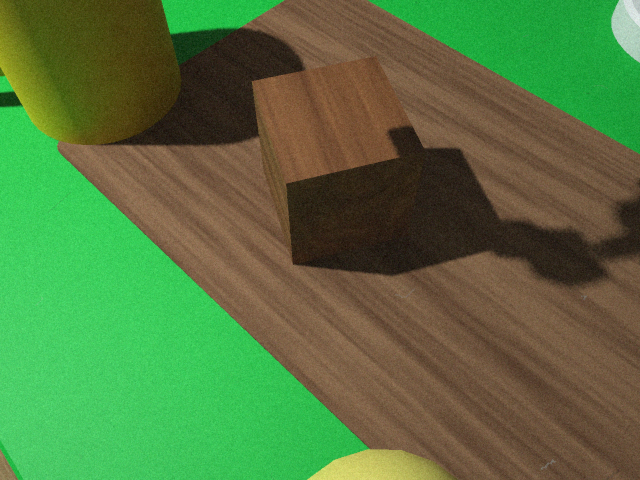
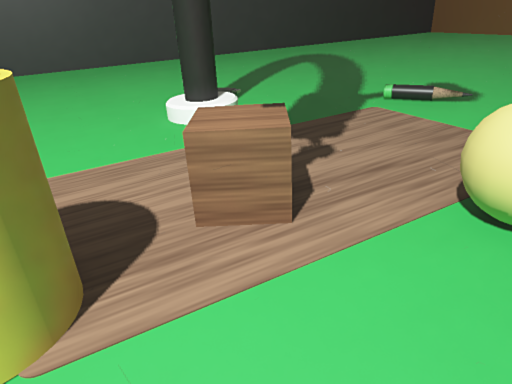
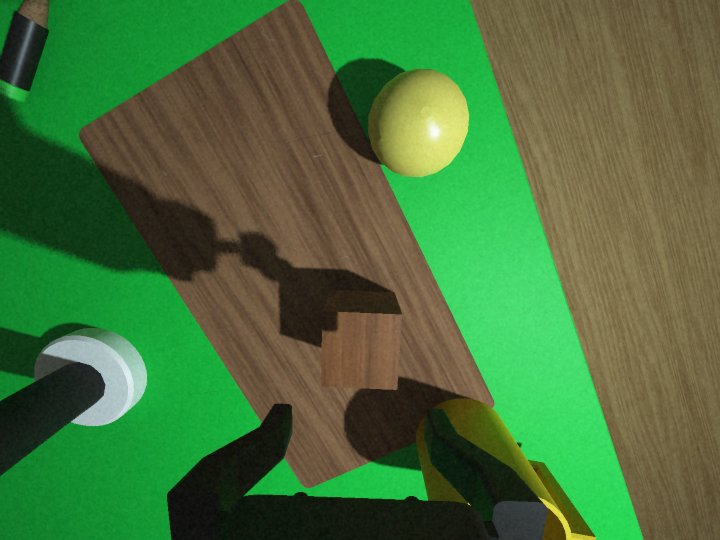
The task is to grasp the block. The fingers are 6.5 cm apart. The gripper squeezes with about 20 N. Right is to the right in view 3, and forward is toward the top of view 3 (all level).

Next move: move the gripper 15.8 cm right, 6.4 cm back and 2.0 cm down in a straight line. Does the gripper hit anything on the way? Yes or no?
No
